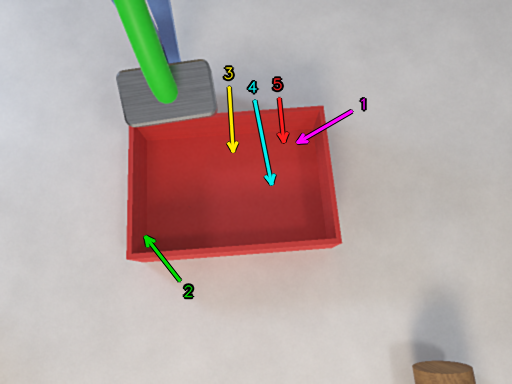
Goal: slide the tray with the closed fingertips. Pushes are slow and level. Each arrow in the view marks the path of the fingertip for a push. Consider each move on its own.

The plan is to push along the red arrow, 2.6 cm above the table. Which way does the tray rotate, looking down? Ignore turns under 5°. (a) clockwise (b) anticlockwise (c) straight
a

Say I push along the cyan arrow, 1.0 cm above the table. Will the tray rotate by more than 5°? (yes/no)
yes

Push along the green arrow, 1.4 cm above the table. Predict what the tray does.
It slides, and turns clockwise by about 15° (seen from above).
